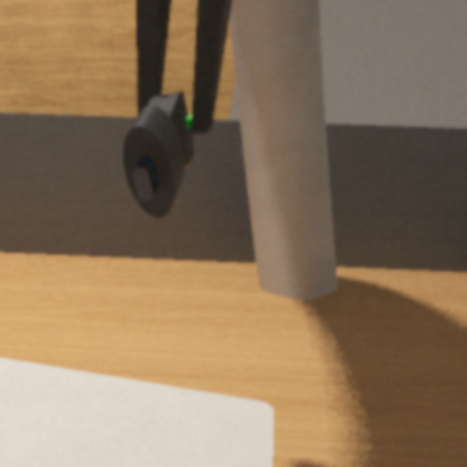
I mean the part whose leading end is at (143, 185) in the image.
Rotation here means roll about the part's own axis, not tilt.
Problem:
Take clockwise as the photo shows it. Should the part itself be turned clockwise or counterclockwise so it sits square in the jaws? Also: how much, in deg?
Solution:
Clockwise, 6°
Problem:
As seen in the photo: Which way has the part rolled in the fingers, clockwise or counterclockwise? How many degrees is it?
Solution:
Counterclockwise, 6°
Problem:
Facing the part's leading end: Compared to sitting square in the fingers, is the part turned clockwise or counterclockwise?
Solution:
Counterclockwise
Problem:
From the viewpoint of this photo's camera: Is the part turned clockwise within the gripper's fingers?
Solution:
No
